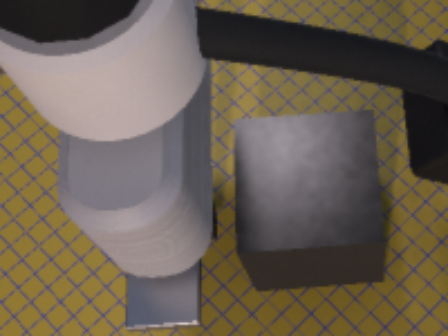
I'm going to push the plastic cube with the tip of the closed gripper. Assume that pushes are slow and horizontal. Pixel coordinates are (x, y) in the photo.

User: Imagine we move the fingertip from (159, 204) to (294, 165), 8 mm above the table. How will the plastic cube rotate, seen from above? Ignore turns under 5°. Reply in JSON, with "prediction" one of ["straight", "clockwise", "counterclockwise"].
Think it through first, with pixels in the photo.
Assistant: In the photo, it goes mostly right.
The center of mass is at (312, 204). Projected to the push's height, it's at (316, 220).
The push's line passes above the center of mass.
Pushing right, above the center of mass, turns it clockwise.
Answer: {"prediction": "clockwise"}
